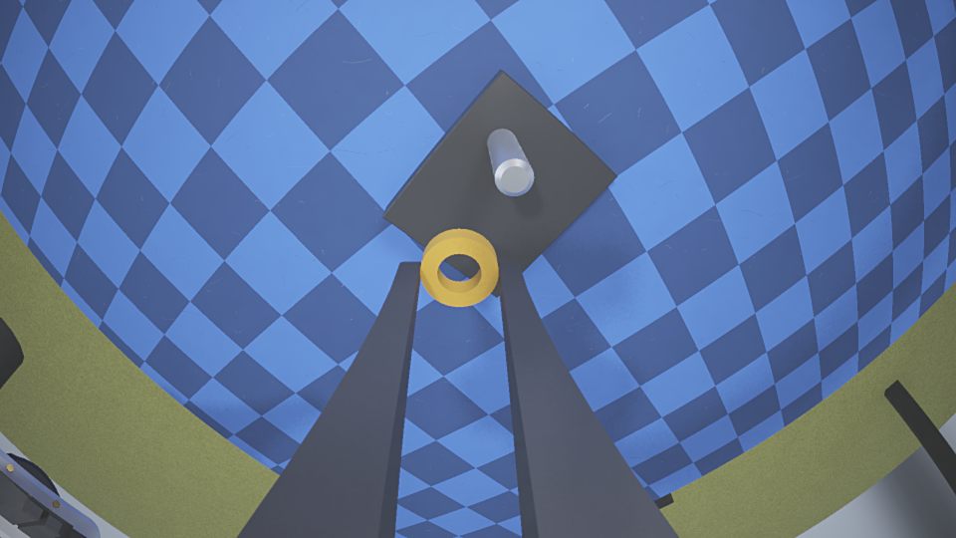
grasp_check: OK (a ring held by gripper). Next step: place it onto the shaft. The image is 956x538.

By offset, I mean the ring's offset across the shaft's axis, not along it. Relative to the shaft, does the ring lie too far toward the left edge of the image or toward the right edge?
It lies too far toward the left edge.
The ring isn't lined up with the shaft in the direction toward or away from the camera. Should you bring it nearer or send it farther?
Nearer
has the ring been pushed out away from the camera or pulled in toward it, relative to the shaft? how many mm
pushed out away from the camera, 23.3 mm
